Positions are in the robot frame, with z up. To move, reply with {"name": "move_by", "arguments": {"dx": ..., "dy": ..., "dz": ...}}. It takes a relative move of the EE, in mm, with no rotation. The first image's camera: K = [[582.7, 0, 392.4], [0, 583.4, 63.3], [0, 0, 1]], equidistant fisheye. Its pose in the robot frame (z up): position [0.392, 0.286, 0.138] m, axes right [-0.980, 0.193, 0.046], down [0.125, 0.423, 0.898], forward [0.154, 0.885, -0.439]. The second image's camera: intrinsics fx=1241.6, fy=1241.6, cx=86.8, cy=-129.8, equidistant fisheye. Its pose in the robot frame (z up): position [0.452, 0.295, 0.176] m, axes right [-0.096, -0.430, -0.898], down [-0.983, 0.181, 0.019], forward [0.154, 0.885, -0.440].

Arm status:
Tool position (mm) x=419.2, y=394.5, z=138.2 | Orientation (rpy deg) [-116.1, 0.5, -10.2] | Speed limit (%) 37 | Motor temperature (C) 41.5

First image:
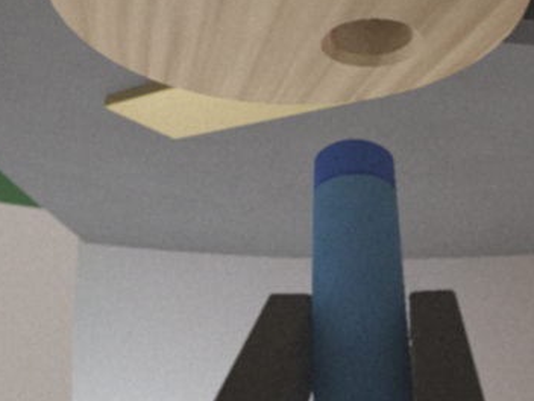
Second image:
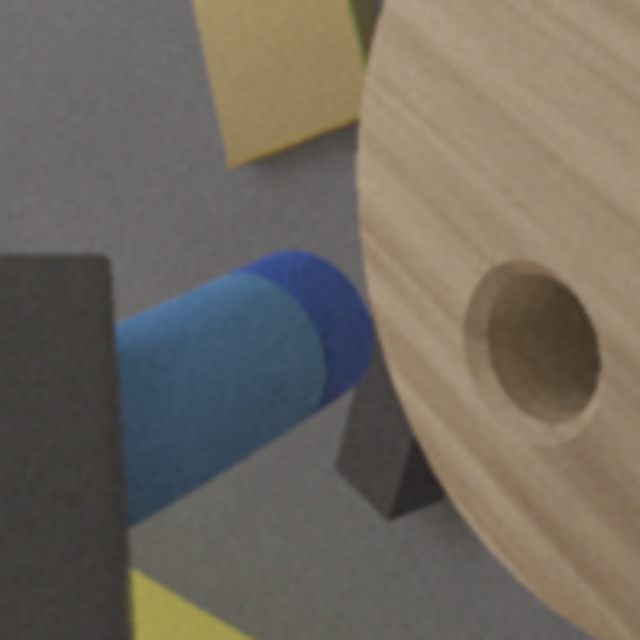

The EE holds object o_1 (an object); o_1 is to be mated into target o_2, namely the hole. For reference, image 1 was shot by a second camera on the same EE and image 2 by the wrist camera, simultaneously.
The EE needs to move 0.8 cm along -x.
{"name": "move_by", "arguments": {"dx": -8.0, "dy": 0.0, "dz": 0.0}}
